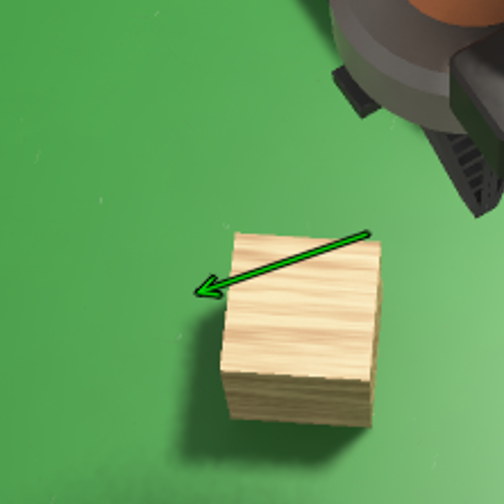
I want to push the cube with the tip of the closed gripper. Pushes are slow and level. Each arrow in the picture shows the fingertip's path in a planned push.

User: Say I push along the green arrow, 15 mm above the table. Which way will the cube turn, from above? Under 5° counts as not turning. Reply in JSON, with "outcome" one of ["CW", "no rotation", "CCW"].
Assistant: {"outcome": "CCW"}
